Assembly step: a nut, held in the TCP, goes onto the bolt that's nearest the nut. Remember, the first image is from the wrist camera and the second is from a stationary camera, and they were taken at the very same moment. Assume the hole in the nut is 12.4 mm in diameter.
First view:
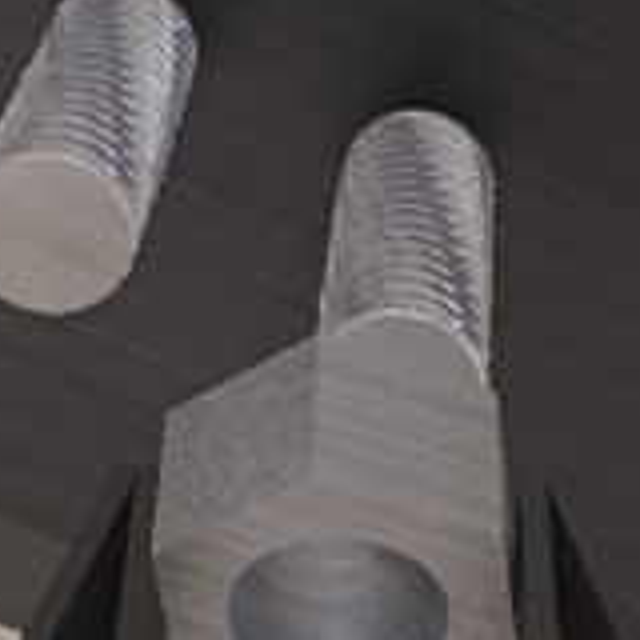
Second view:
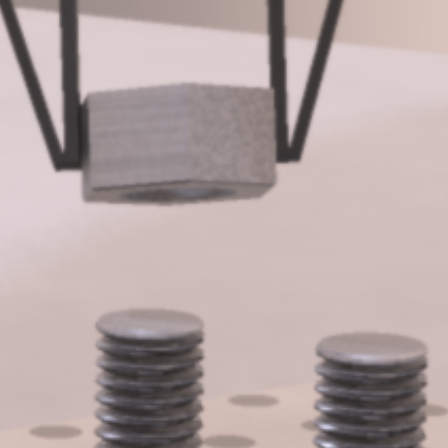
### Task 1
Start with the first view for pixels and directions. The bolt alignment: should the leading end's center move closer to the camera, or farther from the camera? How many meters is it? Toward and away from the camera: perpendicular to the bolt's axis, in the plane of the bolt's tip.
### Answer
farther, 0.003 m

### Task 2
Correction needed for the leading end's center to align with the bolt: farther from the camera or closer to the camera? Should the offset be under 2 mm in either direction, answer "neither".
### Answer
farther

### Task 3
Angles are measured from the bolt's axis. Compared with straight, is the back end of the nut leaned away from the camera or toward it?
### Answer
Away from the camera

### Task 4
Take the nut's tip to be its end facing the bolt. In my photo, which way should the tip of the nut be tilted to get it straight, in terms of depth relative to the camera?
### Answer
Away from the camera
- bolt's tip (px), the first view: (398, 392)
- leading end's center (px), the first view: (341, 465)
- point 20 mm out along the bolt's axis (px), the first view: (382, 583)
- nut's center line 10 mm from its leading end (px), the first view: (338, 611)
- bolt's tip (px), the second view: (150, 319)
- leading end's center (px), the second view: (178, 194)
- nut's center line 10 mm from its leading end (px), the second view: (175, 99)
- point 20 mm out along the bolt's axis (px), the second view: (153, 134)
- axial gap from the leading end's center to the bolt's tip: 0.014 m
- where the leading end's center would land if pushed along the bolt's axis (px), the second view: (176, 327)
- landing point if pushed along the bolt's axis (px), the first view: (357, 339)

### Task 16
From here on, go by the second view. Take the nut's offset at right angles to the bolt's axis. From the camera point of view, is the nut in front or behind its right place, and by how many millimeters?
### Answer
In front, 4 mm

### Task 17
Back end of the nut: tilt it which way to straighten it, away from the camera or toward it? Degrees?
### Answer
Toward the camera, 17°
